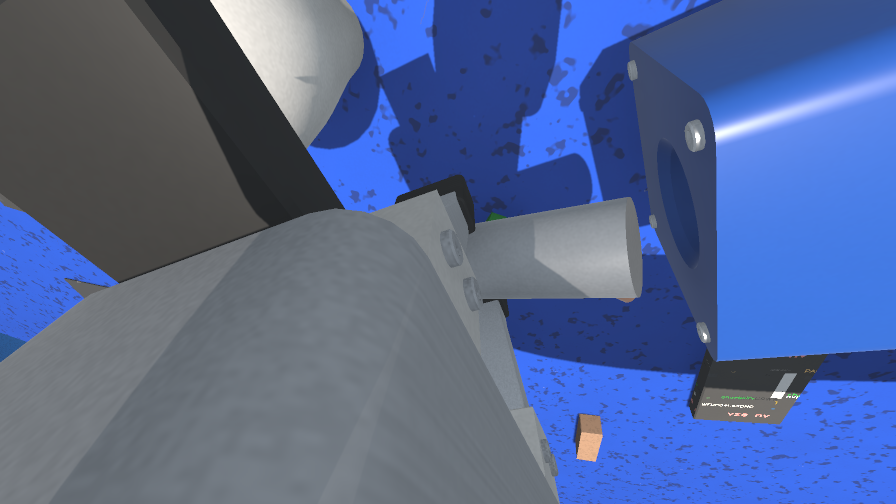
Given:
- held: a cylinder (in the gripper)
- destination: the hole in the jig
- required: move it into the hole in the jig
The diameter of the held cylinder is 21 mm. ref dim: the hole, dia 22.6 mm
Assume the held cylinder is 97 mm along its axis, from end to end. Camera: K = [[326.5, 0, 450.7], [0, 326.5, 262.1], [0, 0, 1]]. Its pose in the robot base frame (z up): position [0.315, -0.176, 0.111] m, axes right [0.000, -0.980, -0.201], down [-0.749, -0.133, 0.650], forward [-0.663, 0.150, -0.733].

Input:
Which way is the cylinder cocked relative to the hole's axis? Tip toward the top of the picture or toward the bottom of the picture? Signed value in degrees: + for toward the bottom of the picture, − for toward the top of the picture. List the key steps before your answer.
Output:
Tip at (635, 247)
30 mm back along its center line: (505, 258)
If it were straight, that would be at (499, 275)
The difference has a component of 14.3 px toward the top of the picture
At about 3.91 px/mm, that's 14.3 / 3.91 = 3.7 mm
Its rear end leans asin(3.7 / 30) = 7° that way, so its tip points toward the bottom of the picture
Answer: 7
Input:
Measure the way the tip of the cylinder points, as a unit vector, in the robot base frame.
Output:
[0.45, -0.86, 0.23]
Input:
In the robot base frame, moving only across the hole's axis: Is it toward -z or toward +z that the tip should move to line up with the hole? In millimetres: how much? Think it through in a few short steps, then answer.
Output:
Move toward the bottom of the picture ≈ -6.7 mm, along [-0.71, -0.35, 0.61]
Move further from the camera ≈ 1.0 mm, along [-0.55, -0.27, -0.79]
z: -6.7 × 0.61 + 1.0 × -0.79 = -4.9 mm
Answer: -z, 4.9 mm
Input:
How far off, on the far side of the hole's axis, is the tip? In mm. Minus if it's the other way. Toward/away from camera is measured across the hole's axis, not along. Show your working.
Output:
Tip at (635, 247), hole at (675, 204)
Gap along the axis ≈ 8.8 mm
Pushed straight in, it lands at (684, 236)
Its miss has a component of 1.0 px nearer to the camera
Scale that way ≈ 1.08 px/mm
Offset = 1.0 / 1.08 = 0.9 mm
Answer: -0.9
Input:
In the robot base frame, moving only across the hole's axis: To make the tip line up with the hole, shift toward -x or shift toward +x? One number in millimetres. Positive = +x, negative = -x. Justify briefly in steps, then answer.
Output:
Move toward the bottom of the picture ≈ -6.7 mm, along [-0.71, -0.35, 0.61]
Move further from the camera ≈ 1.0 mm, along [-0.55, -0.27, -0.79]
x: -6.7 × -0.71 + 1.0 × -0.55 = 4.2 mm
Answer: 4.2
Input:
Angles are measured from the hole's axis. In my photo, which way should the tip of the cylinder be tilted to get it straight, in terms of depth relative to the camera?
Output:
Away from the camera
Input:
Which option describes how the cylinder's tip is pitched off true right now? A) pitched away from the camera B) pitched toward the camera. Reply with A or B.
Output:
B
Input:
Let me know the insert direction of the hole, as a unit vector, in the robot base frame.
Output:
[0.44, -0.90, 0.00]
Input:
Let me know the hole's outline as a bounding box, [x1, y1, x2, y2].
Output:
[659, 148, 695, 259]
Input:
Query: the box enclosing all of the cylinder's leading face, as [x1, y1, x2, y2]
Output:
[625, 196, 642, 297]
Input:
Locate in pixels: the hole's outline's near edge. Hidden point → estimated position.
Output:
(688, 198)
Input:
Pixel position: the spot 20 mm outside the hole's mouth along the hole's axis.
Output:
(572, 229)
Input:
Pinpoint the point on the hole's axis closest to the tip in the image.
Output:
(627, 216)
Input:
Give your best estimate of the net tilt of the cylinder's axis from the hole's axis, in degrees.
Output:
13 degrees
